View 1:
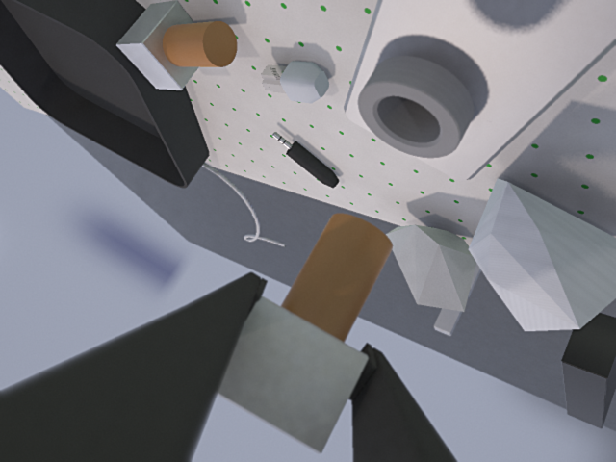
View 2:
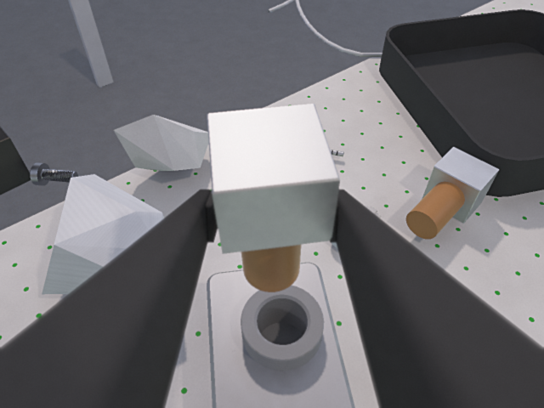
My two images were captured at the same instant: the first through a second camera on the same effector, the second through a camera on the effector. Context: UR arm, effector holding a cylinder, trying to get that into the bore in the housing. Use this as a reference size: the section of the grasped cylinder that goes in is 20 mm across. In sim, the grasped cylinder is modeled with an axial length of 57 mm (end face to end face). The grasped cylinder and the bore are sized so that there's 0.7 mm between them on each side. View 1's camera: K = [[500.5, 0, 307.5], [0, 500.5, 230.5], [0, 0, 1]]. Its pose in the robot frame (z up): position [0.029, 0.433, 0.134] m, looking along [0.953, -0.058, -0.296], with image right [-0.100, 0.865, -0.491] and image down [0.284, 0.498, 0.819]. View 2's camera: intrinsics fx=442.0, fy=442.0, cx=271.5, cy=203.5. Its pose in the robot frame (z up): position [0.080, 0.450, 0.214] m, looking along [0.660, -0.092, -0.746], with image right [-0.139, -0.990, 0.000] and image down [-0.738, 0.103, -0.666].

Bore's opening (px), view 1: [406, 123]
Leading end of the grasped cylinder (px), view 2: [271, 267]
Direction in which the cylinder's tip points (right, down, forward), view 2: [0.01, 0.66, 0.75]
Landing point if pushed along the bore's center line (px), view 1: [418, 130]
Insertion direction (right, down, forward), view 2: [0.00, 0.67, 0.75]
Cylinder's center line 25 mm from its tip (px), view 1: [321, 307]
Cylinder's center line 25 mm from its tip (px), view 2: [270, 222]
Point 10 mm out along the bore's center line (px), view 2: [282, 307]
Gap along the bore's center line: 39.1 mm
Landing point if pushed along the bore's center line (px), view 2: [271, 319]
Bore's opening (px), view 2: [282, 319]

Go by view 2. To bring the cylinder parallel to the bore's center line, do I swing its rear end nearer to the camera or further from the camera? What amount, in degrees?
1 degree further

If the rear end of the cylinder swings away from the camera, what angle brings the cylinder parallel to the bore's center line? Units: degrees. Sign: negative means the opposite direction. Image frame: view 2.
1
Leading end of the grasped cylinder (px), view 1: [361, 233]
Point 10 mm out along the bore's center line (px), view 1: [392, 147]

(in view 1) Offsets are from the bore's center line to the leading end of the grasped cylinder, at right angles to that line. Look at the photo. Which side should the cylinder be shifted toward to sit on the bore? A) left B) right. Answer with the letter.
A

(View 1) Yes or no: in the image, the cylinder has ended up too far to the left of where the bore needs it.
No

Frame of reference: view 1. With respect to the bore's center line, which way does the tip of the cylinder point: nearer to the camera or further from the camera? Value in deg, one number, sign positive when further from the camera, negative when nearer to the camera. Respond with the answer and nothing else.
1
